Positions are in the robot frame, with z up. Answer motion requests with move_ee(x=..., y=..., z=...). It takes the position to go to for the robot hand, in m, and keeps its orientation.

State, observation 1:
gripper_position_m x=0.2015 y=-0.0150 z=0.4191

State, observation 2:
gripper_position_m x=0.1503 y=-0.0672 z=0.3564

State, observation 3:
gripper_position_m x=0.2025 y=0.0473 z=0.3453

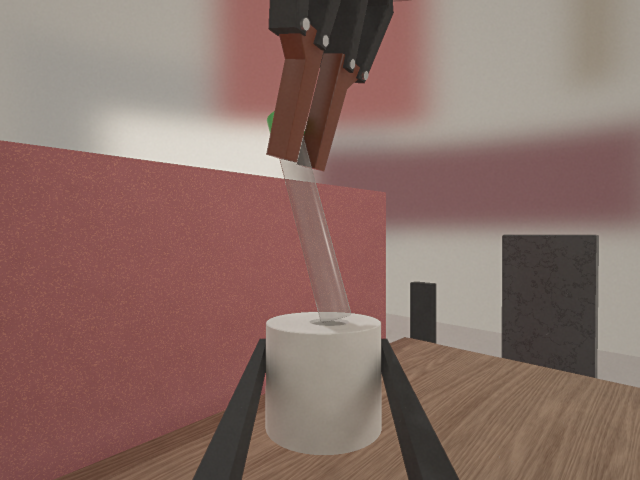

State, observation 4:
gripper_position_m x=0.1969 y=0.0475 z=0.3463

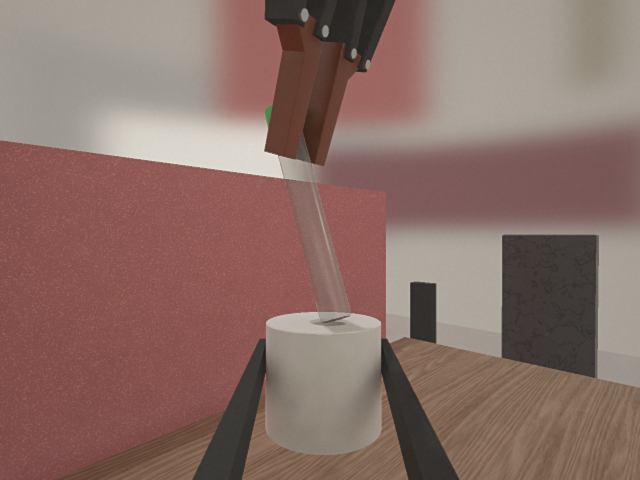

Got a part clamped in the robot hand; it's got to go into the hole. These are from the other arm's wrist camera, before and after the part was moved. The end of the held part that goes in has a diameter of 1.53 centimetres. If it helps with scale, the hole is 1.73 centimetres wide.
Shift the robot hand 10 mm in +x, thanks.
move_ee(x=0.2069, y=0.0475, z=0.3463)

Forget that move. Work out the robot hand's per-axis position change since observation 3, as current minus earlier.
x=-0.0056 y=0.0002 z=0.0010
